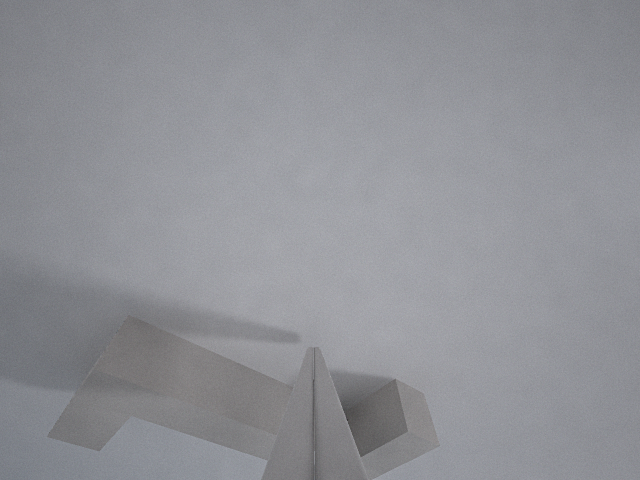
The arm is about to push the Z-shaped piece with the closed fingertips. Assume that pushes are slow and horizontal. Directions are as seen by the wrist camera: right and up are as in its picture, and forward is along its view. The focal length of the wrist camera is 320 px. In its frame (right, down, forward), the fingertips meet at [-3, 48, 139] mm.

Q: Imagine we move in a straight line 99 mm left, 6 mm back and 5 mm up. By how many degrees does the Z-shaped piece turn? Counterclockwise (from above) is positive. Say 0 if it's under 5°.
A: 12
